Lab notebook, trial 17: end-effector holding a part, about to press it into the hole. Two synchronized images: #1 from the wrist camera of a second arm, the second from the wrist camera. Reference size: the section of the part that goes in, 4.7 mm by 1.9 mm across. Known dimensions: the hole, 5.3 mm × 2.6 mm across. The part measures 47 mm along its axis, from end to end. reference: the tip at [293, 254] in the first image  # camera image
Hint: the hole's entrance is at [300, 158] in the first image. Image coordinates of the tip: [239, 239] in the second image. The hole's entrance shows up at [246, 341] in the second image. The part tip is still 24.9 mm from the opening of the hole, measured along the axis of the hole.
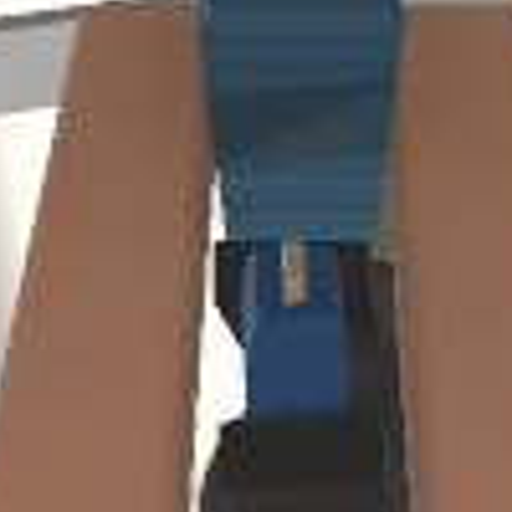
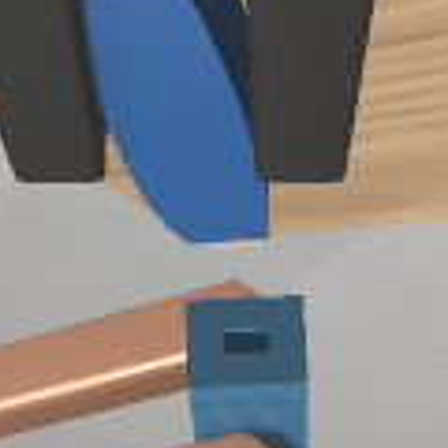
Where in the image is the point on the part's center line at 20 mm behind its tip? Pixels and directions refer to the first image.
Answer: [294, 335]

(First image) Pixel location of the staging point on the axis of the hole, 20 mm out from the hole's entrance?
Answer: [300, 238]

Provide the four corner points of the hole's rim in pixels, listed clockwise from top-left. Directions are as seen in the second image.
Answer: [222, 331], [268, 329], [269, 350], [223, 352]

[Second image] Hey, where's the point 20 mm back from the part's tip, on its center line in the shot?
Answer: [201, 134]

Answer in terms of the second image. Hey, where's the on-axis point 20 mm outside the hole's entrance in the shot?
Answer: [240, 257]

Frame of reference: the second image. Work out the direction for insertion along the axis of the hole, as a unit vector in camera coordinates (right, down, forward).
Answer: [-0.01, 0.27, 0.96]

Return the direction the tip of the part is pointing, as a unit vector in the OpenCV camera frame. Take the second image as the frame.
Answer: [0.14, 0.26, 0.96]

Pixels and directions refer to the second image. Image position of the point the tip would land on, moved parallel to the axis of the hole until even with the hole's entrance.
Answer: [246, 346]

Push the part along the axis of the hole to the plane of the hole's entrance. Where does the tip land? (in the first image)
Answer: [292, 158]

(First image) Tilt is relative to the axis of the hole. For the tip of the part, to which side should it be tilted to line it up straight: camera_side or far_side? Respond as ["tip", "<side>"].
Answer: ["tip", "camera_side"]

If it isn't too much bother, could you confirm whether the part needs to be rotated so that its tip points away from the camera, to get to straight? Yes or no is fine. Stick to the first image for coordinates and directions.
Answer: No
